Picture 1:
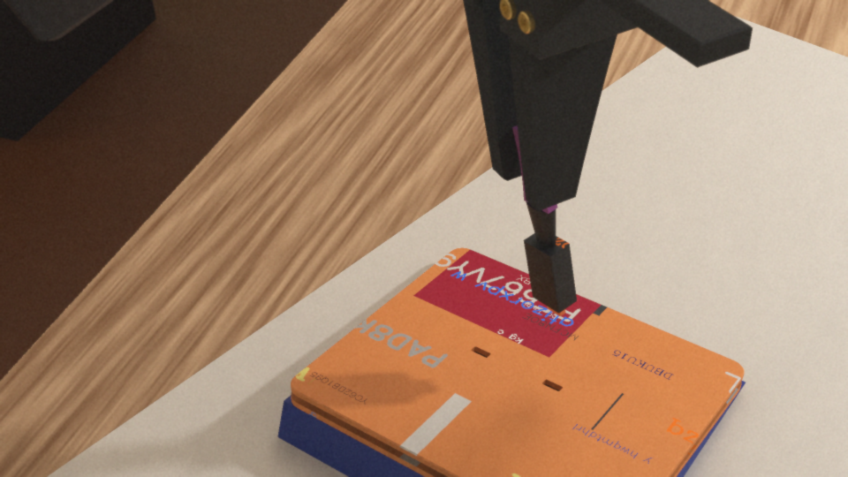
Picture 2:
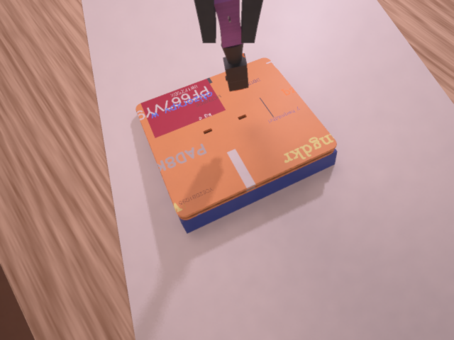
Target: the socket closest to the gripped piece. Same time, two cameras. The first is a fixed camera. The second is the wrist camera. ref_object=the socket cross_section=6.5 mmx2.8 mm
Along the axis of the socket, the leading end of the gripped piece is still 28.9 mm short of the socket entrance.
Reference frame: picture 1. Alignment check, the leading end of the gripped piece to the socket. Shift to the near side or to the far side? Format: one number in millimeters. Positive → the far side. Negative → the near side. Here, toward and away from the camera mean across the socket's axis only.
-1.5

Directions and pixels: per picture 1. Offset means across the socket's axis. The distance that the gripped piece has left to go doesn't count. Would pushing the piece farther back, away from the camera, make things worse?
Yes

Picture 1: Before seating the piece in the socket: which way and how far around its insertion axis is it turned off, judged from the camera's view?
clockwise 17°

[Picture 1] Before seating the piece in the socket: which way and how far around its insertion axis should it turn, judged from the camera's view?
counterclockwise 17°

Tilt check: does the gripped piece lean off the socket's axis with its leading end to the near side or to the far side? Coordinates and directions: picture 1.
far side

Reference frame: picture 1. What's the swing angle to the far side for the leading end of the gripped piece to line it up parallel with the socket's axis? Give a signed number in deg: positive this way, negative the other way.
-5

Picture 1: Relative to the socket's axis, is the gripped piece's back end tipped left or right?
left

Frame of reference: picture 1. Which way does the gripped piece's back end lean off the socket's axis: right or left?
left
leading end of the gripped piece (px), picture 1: [556, 310]
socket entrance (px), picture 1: [552, 385]
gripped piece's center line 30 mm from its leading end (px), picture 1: [545, 233]
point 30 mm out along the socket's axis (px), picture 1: [561, 311]
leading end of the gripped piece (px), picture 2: [238, 88]
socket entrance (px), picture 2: [242, 117]
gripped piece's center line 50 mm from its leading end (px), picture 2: [230, 28]
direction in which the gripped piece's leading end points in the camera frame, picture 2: [0.11, 0.28, 0.95]
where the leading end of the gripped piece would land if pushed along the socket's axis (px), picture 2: [239, 117]
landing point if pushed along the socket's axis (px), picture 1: [547, 381]
